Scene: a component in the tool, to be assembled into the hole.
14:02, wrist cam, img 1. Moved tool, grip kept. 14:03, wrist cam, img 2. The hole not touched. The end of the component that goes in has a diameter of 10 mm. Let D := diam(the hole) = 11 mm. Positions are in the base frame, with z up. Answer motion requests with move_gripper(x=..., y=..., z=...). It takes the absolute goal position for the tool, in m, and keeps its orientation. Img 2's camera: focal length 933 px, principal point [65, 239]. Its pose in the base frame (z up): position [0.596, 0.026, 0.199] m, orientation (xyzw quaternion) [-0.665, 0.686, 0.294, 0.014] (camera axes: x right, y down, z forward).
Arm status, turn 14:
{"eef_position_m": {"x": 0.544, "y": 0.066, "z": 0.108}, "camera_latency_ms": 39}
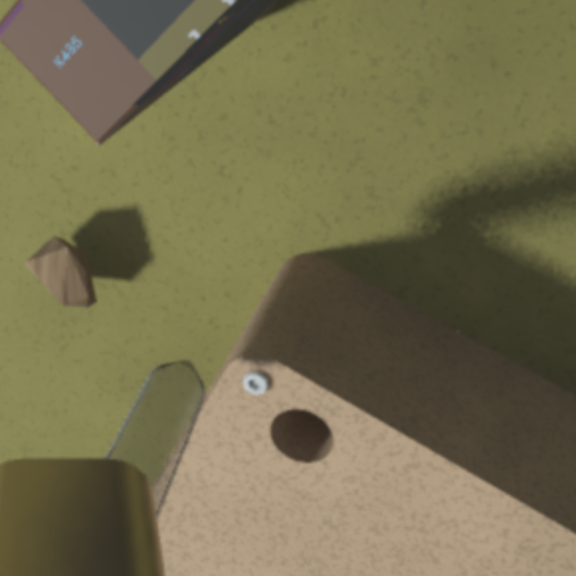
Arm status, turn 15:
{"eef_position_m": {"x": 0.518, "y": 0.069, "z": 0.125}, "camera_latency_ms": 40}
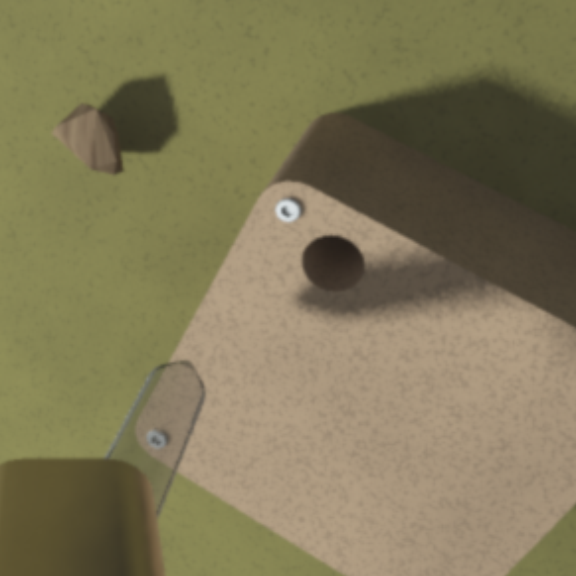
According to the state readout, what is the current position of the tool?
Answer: {"x": 0.518, "y": 0.069, "z": 0.125}
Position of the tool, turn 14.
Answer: {"x": 0.544, "y": 0.066, "z": 0.108}
